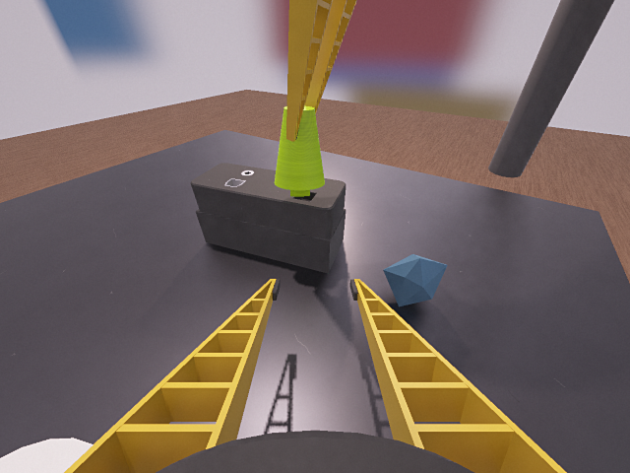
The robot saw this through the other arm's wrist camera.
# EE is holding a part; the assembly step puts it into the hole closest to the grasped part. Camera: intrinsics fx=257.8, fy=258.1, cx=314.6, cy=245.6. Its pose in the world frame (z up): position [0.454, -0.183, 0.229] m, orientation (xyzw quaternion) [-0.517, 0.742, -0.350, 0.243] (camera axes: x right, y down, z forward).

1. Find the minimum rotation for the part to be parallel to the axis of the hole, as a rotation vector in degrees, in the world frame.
[-2, 1, 0]
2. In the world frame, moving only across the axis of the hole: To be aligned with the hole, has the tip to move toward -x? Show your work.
Move to the right ≈ 4.6 mm, along [-0.30, -0.95, 0.00]
Move further from the camera ≈ 11.3 mm, along [0.95, -0.30, 0.00]
x: 4.6 × -0.3 + 11.3 × 0.95 = 9.4 mm
So: No
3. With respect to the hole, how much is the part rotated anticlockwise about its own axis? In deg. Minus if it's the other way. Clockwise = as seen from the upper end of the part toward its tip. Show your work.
Across its tip, its midline runs from (290, 192) to (308, 191)
Matched to the hole, that would run from (291, 190) to (308, 193)
So it's rolled about 24° anticlockwise
So: 24
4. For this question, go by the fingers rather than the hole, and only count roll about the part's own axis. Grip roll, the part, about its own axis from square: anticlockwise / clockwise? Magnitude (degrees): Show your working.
Across its tip, its midline runs from (290, 192) to (308, 191)
Square in the fingers, that would run from (291, 190) to (308, 193)
So it's rolled about 24° anticlockwise
So: Anticlockwise, 24 degrees
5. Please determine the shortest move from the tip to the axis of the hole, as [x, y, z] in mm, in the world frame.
[9.5, -7.7, 0.0]
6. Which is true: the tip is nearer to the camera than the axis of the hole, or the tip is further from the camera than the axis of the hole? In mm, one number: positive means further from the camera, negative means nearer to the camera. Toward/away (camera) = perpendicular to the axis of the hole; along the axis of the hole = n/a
-11.3
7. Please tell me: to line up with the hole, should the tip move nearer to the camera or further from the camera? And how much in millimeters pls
Further, 11.3 mm
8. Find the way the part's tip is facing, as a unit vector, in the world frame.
[0.01, 0.03, -1.00]
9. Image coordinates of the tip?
(299, 191)
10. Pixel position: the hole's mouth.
(305, 195)
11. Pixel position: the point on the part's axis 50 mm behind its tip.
(299, 130)
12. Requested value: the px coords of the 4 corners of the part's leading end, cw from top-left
(290, 187), (308, 187), (309, 196), (290, 196)
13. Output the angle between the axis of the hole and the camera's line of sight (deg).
61 degrees
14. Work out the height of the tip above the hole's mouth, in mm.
9.8 mm
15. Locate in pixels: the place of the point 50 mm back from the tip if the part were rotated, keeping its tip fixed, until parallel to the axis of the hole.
(297, 129)
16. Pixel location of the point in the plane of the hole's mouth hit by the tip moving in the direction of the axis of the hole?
(300, 202)
